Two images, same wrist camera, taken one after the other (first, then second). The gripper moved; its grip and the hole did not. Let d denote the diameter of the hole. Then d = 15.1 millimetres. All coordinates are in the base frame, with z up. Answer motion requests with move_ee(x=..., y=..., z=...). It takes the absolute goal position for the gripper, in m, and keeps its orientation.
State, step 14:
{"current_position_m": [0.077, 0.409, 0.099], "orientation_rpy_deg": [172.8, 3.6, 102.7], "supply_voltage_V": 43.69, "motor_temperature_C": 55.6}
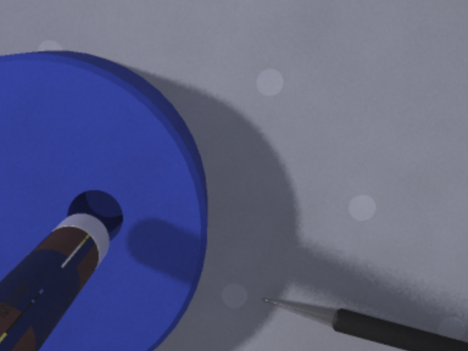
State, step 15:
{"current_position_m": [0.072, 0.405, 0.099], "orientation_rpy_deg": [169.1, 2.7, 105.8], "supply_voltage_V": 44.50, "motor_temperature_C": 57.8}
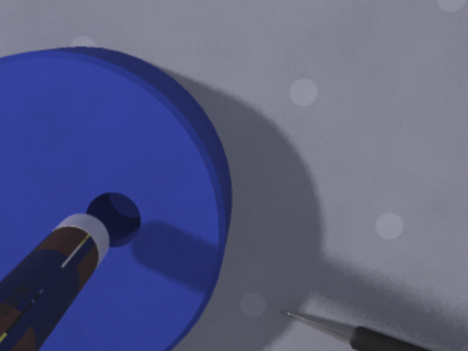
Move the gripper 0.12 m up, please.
move_ee(x=0.072, y=0.405, z=0.219)

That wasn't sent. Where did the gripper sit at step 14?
[0.077, 0.409, 0.099]
